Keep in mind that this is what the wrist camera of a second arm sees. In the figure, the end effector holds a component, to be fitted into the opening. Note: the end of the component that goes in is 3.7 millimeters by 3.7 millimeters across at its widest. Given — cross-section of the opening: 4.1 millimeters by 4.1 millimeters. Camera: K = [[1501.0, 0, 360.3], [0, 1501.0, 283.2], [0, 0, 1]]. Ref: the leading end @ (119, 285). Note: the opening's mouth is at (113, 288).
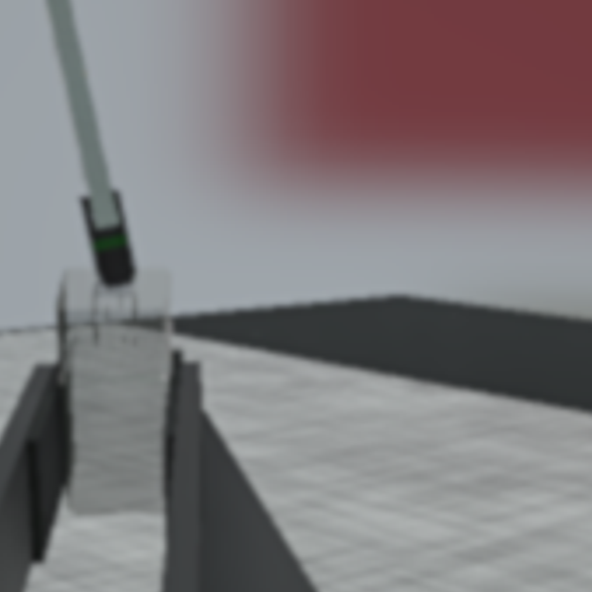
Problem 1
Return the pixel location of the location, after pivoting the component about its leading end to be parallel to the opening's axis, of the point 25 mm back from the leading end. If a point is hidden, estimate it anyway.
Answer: (108, 33)

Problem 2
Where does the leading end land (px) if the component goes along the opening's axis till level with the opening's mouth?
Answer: (120, 311)

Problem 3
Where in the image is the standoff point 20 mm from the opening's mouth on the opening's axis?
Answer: (105, 97)

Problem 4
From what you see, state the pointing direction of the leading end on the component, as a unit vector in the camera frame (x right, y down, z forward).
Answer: [0.19, 0.97, 0.15]

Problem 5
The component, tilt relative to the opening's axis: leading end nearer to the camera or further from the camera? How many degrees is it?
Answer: nearer, 16°

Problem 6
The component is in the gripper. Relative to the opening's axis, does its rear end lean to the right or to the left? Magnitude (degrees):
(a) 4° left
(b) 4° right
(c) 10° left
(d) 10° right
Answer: c

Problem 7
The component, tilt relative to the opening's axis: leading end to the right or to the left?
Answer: right

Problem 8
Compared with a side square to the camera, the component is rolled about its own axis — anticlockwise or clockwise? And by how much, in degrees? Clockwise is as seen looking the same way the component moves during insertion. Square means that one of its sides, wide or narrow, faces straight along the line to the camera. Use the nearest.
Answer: Unclear from this view: probably between 32° clockwise and 11° anticlockwise. I'd look again from closer, or from another side.

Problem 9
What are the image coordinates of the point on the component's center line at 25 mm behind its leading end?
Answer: (62, 30)

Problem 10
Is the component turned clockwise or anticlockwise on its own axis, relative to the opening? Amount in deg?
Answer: Hard to tell from this view: probably between 4° anticlockwise and 47° anticlockwise. I'd look again from closer, or from another side.

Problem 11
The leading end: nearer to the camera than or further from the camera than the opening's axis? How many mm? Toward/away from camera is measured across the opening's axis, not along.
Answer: nearer, 5.9 mm

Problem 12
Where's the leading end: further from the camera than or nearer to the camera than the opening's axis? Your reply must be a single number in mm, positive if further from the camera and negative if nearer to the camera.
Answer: -5.9

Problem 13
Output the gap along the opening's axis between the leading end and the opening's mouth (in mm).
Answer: 2.7 mm
